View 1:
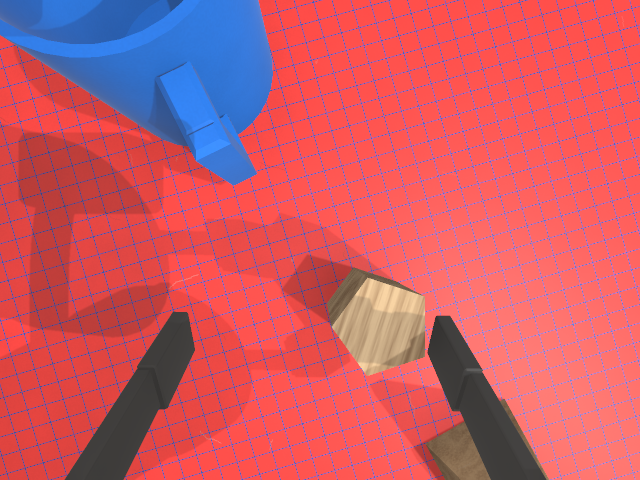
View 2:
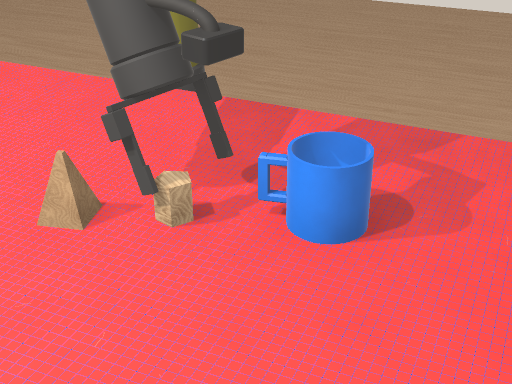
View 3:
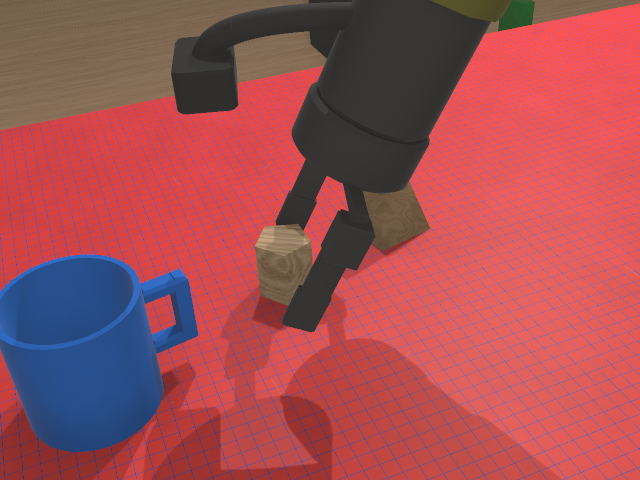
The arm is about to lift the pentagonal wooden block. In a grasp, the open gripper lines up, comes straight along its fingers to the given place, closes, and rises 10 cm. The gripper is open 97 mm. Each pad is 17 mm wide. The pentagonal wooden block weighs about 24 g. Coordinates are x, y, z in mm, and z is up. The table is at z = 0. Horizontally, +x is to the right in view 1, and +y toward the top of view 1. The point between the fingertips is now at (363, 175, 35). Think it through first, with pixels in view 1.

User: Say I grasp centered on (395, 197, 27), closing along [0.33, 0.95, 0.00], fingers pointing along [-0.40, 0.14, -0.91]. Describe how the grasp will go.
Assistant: Open fingertips: (349, 382) and (422, 171)
Their height above the table: 27 mm
Way in: clear.
The fingers overlap it by 22 mm from their tips.
Width at the pads: 35 mm
Once gripped, the pads press on it head-on.
Weight: about 24 g
Center of mass: (372, 313)
The pads can hold that.
Answer: It's held firmly, and lifts cleanly.
